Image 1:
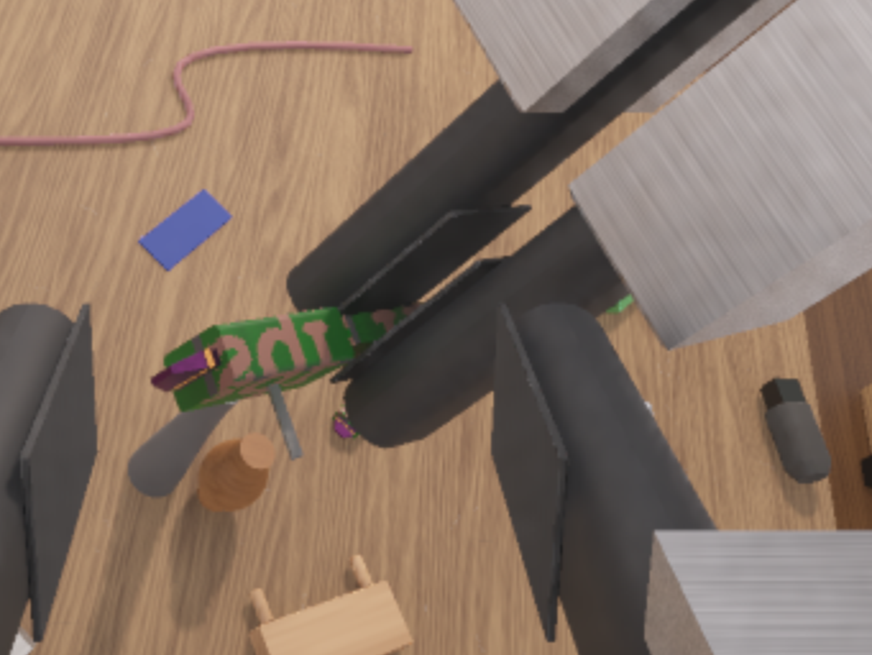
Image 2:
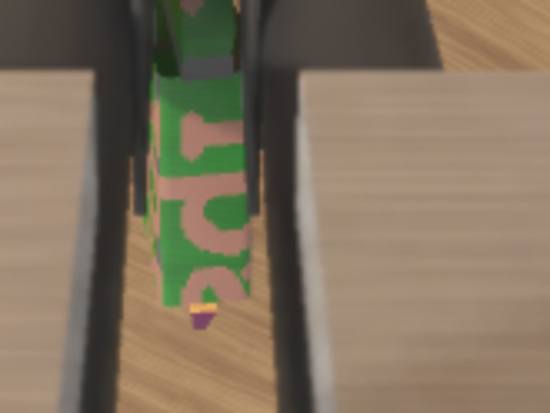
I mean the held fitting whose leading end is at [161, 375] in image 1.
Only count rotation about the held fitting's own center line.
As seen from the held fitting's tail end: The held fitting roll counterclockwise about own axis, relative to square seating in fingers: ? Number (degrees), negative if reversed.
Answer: 8

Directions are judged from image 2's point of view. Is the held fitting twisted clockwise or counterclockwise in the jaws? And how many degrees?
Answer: 8° counterclockwise

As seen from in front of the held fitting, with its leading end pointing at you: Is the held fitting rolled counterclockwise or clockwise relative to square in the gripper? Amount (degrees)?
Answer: 8° clockwise

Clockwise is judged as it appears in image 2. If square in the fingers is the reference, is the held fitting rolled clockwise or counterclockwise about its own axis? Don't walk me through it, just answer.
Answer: counterclockwise
